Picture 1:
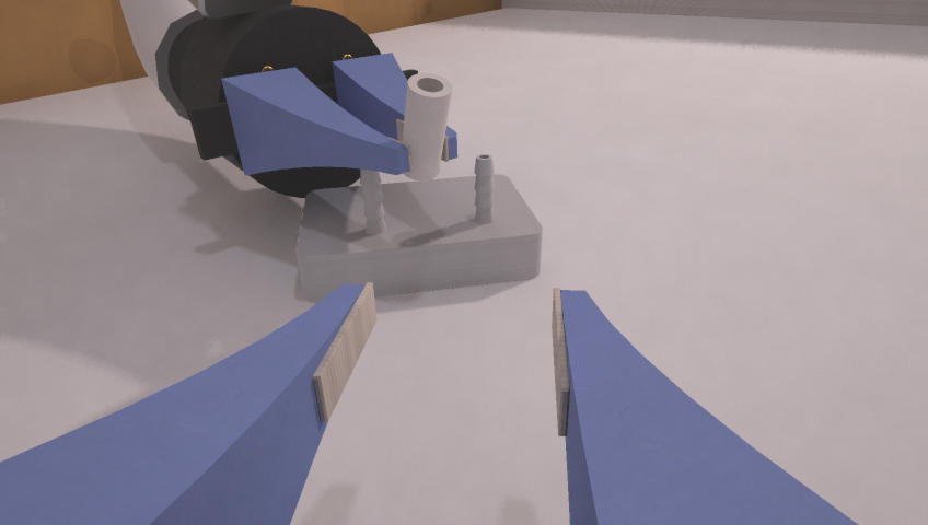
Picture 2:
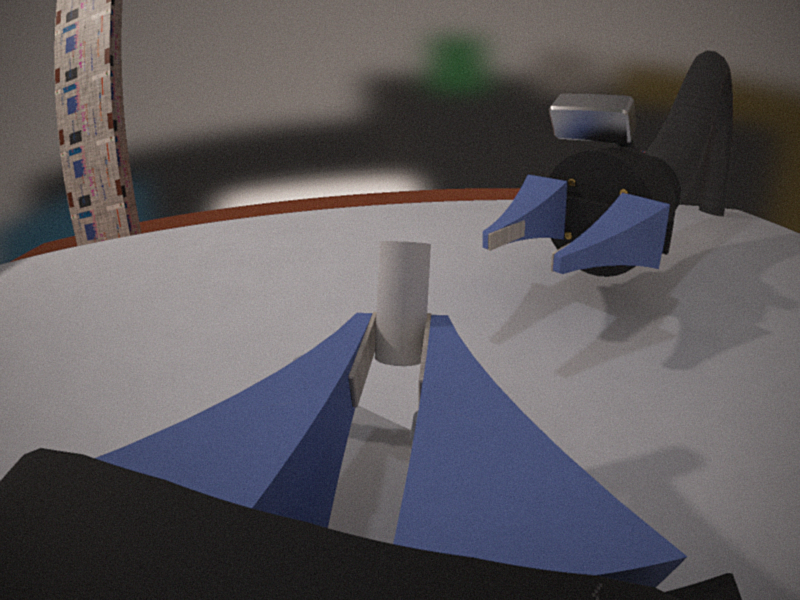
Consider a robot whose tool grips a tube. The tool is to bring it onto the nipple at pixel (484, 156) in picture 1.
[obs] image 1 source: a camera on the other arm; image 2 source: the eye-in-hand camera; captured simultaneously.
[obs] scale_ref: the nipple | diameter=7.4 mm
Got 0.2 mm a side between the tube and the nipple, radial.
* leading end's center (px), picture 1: (419,168)
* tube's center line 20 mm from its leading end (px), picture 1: (426,115)
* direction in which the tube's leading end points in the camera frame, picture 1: [-0.15, 0.67, 0.73]
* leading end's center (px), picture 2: (399,359)
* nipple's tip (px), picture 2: (302,360)
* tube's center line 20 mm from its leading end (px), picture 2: (403,282)
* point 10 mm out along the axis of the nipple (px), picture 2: (297,328)
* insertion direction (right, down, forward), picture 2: [0.03, 0.91, 0.42]
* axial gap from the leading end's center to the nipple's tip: 2.2 mm
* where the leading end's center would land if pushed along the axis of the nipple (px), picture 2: (399,366)
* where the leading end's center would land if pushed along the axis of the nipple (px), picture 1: (419,175)
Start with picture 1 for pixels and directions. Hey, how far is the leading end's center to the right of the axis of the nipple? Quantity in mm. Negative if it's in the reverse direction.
-22.1
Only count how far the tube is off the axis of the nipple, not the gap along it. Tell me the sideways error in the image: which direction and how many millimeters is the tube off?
Left, 22.1 mm
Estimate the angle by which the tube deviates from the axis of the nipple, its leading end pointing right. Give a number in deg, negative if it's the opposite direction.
-10
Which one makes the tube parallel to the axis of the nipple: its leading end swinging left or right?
right
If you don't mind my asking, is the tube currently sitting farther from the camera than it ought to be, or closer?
closer
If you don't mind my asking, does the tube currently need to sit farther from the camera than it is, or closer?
farther
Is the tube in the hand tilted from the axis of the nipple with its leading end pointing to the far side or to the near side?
far side
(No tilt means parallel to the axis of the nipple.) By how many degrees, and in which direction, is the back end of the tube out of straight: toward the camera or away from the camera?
17°, toward the camera
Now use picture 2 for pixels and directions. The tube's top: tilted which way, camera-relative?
Away from the camera.
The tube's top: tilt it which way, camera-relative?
Toward the camera.
